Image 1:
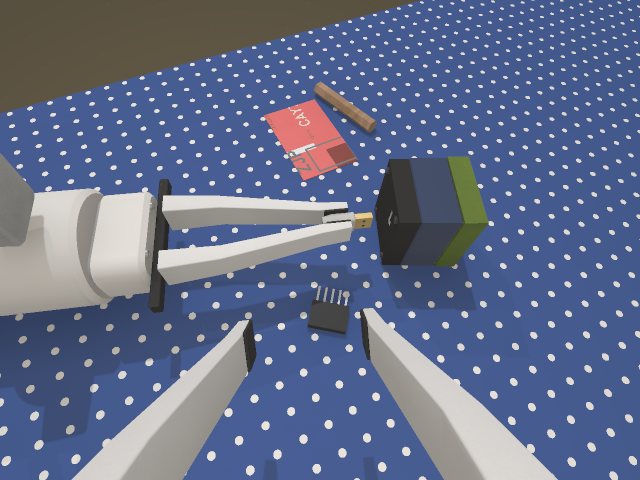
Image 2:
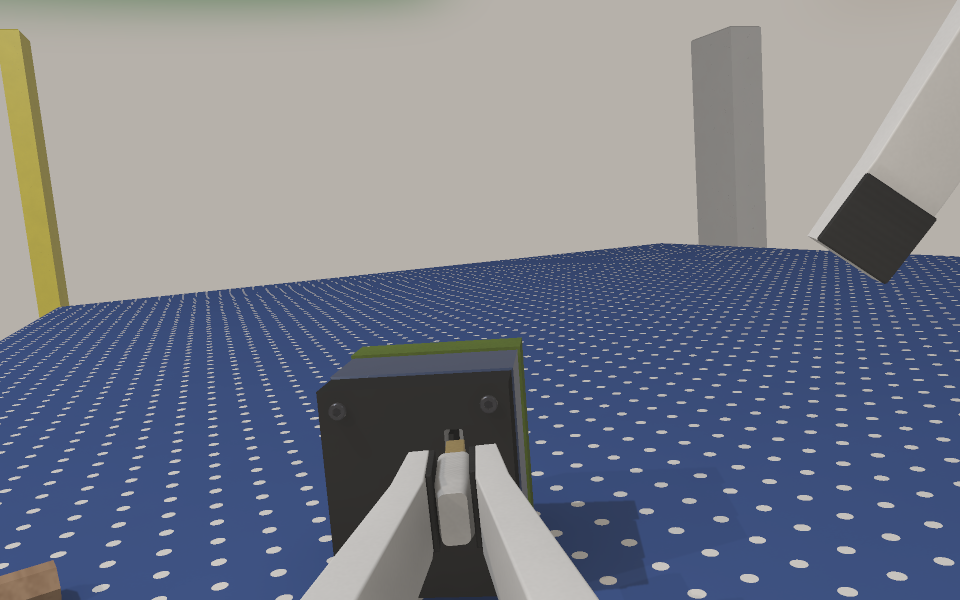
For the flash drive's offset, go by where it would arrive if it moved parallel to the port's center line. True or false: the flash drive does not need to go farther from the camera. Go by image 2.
False

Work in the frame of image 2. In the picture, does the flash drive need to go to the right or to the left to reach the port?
It needs to go to the left.

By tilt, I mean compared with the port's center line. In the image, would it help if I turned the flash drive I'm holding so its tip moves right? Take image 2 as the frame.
Yes

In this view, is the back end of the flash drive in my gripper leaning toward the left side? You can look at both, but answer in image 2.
No

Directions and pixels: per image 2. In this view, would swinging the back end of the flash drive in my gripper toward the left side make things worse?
No

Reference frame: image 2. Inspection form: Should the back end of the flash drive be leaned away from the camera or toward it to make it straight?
The back end should be leaned 2° away from the camera.
